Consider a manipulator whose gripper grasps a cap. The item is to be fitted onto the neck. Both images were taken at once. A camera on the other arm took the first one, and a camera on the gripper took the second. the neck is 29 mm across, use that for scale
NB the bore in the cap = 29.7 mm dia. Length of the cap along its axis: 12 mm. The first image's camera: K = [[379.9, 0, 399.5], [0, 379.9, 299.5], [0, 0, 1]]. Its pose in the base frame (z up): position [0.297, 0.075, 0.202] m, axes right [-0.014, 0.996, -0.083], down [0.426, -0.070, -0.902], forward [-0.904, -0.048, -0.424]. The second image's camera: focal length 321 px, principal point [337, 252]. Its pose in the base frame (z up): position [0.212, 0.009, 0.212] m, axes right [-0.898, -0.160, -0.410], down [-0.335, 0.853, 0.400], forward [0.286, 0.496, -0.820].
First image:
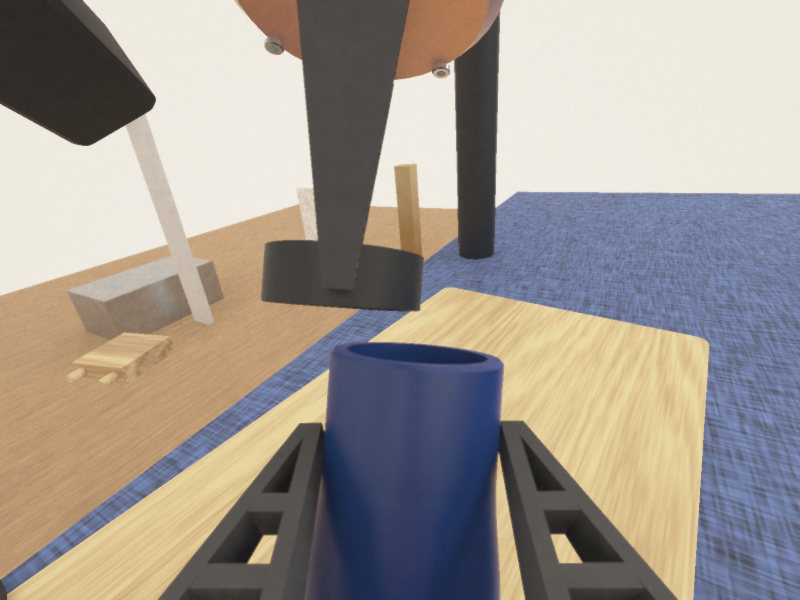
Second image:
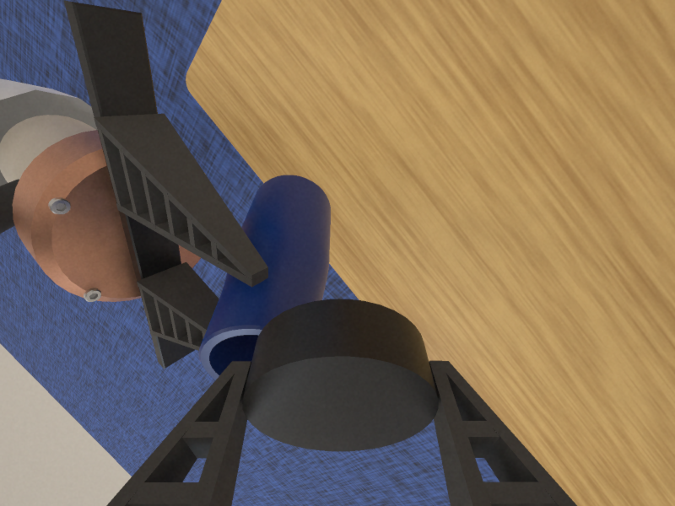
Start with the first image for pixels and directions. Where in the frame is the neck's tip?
[416, 352]
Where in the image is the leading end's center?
[342, 306]
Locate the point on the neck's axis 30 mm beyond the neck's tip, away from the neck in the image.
[428, 176]
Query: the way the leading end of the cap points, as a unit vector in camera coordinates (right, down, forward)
[-0.07, 1.00, 0.00]
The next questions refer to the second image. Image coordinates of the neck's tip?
[258, 364]
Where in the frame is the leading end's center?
[339, 355]
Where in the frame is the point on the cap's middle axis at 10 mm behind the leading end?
[340, 404]
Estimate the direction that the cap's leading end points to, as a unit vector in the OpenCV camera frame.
[0.00, -0.62, 0.79]
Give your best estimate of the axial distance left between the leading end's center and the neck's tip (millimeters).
7 mm
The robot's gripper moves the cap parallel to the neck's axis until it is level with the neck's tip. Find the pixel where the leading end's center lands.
[339, 329]
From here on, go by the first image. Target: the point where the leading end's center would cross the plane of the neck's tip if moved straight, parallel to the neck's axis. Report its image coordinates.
[340, 335]
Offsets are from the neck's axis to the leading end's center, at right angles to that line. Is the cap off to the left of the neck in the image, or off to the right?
It's off to the left.
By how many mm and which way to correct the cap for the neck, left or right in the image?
15 mm right
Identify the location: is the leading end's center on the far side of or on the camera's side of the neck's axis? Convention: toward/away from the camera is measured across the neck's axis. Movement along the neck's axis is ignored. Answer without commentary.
far side
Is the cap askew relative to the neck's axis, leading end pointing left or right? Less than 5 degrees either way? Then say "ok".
ok
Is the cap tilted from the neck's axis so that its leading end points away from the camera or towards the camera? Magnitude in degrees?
0 degrees
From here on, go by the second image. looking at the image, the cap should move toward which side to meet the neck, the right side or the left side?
the left side
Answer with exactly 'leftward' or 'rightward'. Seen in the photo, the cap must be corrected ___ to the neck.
leftward
